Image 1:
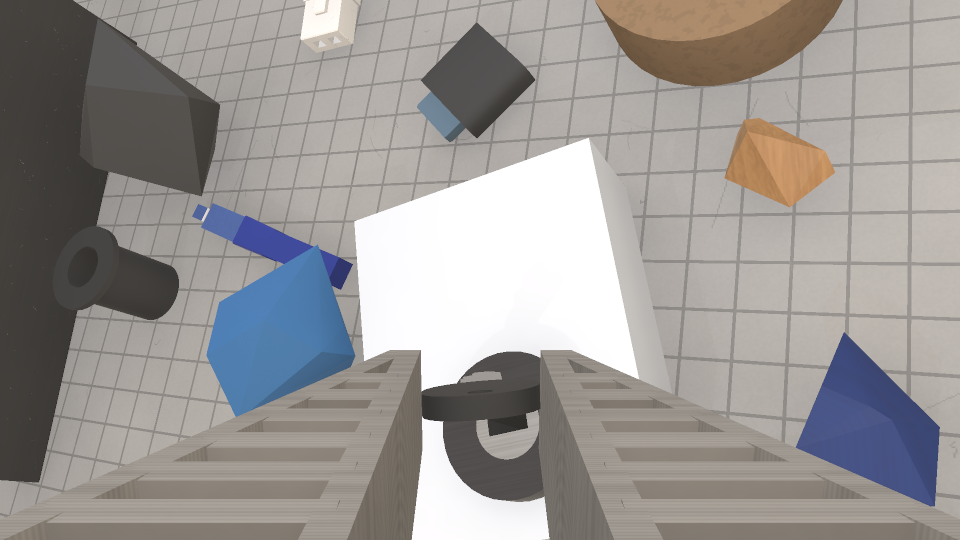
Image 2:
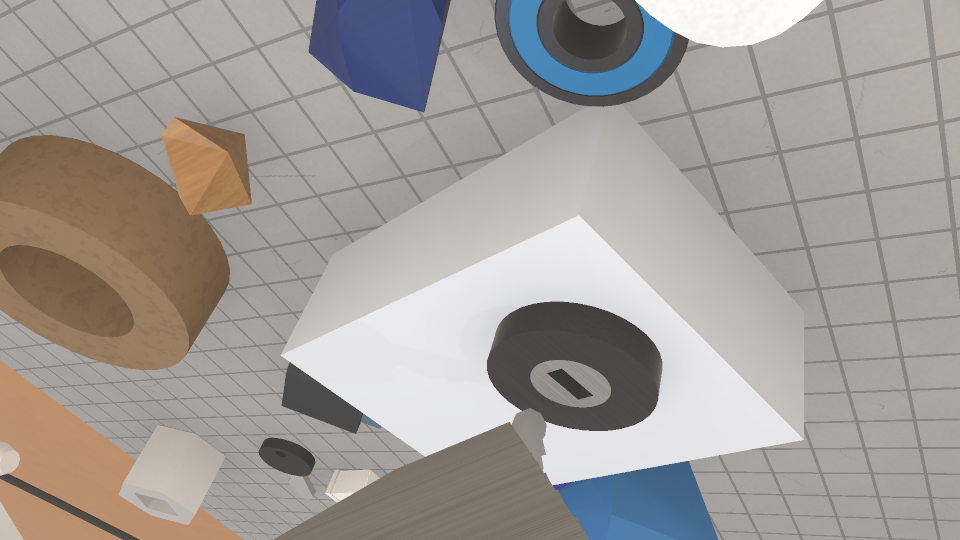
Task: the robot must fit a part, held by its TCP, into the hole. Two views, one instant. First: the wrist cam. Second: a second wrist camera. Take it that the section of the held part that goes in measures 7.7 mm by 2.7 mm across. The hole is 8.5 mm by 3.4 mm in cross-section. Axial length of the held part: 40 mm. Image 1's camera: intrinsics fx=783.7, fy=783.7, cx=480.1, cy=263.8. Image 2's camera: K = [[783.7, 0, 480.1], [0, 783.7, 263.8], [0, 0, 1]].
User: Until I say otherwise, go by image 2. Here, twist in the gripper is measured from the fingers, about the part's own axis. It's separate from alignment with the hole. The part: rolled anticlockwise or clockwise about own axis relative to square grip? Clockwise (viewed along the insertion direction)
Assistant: Anticlockwise

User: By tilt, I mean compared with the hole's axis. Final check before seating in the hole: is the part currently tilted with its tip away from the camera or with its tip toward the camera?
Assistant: It is tilted with its tip 31° away from the camera.

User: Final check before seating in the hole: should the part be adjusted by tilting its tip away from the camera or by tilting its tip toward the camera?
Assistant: It should be adjusted by tilting its tip 31° toward the camera.

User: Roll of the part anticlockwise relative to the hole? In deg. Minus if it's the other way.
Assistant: -7

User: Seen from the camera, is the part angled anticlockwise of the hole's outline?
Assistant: No

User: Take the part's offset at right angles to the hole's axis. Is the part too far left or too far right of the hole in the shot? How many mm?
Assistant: Left, 4 mm

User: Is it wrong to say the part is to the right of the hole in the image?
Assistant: Yes

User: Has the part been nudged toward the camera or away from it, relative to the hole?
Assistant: Away from it
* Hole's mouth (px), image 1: (507, 423)
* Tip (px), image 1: (481, 378)
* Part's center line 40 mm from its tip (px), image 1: (481, 407)
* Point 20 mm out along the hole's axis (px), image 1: (460, 409)
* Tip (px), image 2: (536, 421)
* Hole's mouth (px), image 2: (570, 384)
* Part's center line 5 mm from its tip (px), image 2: (531, 435)
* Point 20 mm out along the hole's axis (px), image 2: (545, 493)
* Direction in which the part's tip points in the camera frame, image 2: [0.24, -0.29, 0.93]
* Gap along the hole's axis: 0.4 cm
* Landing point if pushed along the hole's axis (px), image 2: (541, 404)
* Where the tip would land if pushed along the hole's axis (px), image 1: (488, 381)

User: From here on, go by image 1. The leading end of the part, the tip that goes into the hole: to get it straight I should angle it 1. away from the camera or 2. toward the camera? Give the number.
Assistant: 2

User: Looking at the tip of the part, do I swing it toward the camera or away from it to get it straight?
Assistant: Toward
